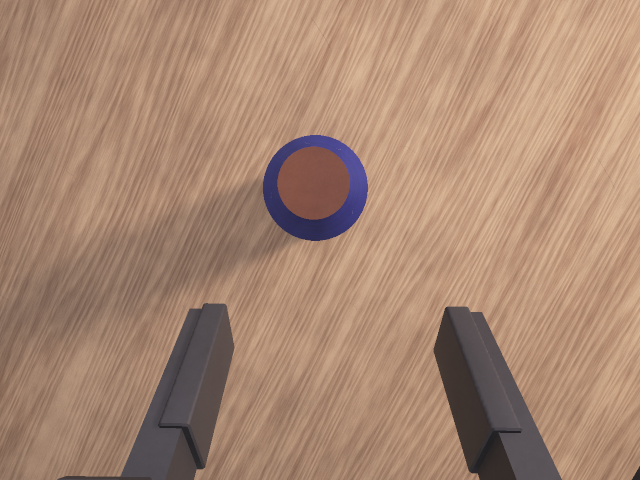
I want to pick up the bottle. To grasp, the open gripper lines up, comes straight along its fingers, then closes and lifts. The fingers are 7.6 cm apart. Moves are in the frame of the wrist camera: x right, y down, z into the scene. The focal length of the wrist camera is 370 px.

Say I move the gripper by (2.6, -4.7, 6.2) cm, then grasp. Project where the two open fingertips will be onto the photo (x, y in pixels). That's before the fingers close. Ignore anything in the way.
(307, 210) and (449, 212)

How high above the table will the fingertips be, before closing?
7.2 cm

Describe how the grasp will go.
A finger hits the bottle on the way in.

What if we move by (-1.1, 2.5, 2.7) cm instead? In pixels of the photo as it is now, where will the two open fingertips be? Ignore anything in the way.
(219, 369) and (392, 371)

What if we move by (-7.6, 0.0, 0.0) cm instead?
(25, 326) and (232, 329)
